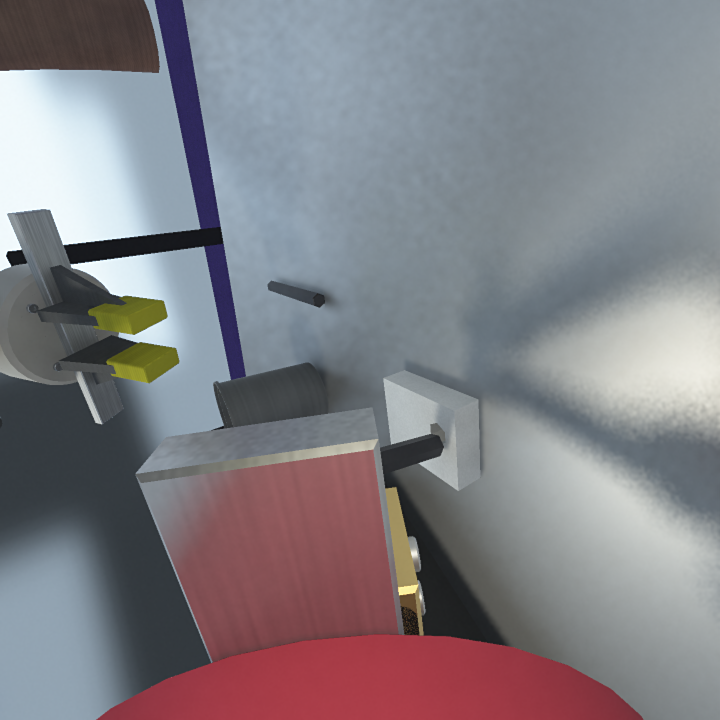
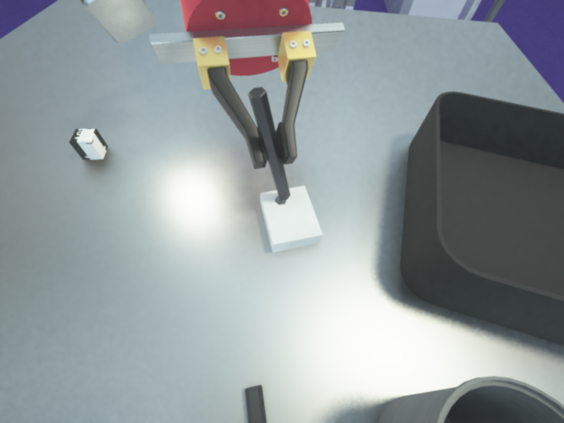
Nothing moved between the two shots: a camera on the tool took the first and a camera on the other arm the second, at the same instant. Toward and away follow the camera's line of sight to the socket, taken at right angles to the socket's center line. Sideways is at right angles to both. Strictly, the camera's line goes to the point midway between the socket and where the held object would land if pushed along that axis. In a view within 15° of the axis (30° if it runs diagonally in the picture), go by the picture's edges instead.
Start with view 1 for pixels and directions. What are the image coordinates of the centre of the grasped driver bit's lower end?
(436, 444)
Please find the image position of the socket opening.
(437, 433)
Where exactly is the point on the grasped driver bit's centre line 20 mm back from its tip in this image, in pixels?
(393, 457)
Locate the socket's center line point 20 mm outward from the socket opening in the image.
(394, 455)
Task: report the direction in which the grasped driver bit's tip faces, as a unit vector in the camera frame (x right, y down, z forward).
[0.84, -0.09, 0.54]
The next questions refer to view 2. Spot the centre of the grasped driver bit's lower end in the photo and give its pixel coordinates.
(284, 195)
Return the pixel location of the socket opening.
(280, 200)
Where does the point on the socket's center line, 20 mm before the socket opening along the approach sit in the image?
(281, 181)
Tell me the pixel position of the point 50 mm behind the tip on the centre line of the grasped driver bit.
(270, 143)
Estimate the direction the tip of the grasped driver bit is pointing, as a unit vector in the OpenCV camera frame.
[0.16, 0.53, 0.83]
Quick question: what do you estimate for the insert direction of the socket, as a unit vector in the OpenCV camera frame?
[-0.04, 0.56, 0.83]
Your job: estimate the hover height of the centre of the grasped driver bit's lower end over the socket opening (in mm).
2.2 mm
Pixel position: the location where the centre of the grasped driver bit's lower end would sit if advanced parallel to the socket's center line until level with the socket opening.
(284, 197)
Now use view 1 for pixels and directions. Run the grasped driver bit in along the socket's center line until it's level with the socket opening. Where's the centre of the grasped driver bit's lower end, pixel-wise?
(440, 442)
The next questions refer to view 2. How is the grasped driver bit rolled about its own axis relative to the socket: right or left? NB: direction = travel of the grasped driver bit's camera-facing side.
Left
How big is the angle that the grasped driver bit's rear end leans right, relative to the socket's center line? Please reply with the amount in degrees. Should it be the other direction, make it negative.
-12
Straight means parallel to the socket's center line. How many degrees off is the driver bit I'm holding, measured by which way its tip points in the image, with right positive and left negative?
12°
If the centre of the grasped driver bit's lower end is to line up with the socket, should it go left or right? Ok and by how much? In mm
Left, 2.4 mm
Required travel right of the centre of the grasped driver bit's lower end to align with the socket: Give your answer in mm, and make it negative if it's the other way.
-2.4
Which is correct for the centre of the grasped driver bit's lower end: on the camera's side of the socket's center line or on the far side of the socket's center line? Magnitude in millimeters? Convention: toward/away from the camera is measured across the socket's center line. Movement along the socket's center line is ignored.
Far side, 2.3 mm
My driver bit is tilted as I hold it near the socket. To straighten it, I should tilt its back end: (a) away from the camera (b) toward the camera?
a
